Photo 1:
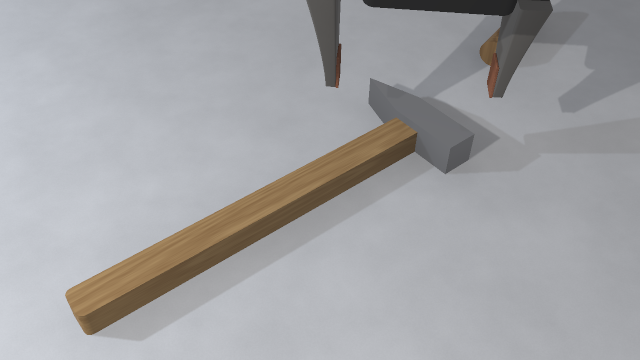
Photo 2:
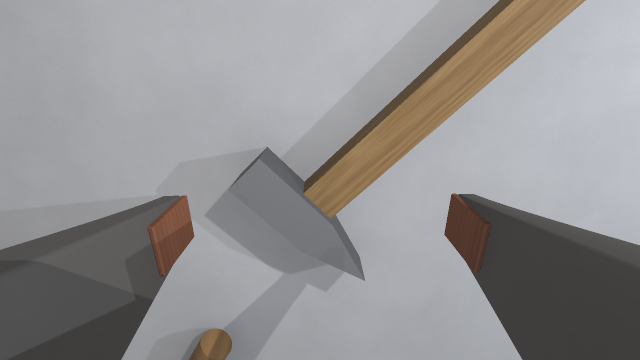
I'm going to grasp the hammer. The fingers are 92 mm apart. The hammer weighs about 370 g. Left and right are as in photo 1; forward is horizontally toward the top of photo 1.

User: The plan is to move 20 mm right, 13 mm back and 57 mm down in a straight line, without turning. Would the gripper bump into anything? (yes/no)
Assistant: yes
